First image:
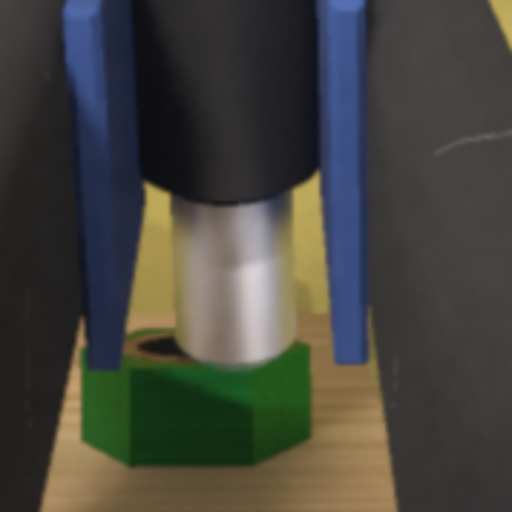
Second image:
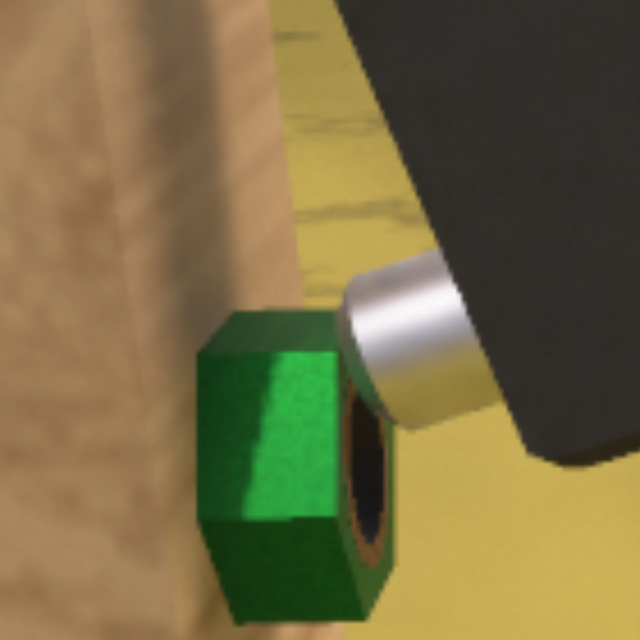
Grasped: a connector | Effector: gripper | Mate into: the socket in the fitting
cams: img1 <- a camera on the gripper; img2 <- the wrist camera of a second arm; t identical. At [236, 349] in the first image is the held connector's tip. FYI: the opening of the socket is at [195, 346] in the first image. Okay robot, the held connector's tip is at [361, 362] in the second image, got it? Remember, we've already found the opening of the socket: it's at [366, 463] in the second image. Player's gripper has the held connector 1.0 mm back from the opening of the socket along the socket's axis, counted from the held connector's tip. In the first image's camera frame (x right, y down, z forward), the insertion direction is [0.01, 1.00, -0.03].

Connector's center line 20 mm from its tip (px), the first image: [227, 80]
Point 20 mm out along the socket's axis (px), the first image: [191, 76]
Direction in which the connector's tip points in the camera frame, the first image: [0.03, 0.96, 0.27]
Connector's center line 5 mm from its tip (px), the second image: [452, 331]
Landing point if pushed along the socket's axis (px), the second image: [341, 362]
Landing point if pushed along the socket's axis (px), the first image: [236, 364]
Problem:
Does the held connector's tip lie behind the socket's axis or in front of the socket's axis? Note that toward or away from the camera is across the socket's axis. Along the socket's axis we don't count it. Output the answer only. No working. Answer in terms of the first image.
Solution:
In front
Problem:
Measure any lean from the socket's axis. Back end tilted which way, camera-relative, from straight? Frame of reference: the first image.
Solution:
Toward the camera.
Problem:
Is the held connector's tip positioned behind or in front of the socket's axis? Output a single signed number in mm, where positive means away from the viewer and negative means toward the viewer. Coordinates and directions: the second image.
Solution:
-5
